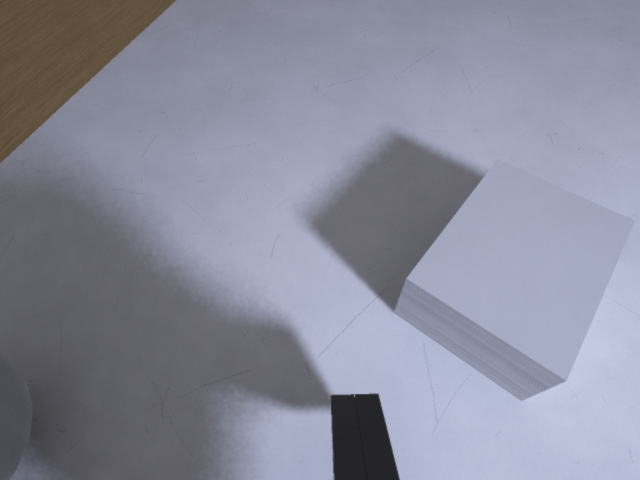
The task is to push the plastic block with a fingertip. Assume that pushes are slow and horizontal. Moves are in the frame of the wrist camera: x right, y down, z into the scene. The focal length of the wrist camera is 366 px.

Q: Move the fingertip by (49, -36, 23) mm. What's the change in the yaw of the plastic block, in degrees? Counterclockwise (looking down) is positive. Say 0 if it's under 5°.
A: 0
